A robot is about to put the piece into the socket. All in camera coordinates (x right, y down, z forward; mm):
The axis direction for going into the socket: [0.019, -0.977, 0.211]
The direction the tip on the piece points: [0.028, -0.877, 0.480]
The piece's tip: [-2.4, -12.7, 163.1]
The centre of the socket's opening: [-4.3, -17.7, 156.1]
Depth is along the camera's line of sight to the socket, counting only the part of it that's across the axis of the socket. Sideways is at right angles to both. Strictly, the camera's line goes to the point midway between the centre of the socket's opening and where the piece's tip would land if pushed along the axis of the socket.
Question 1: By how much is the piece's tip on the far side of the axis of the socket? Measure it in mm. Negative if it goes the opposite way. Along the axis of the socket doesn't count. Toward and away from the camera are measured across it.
7.9
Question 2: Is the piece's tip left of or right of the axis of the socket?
Right
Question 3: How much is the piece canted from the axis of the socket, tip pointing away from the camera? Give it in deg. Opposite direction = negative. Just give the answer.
17
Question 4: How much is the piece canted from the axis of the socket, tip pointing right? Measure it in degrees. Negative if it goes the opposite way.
1
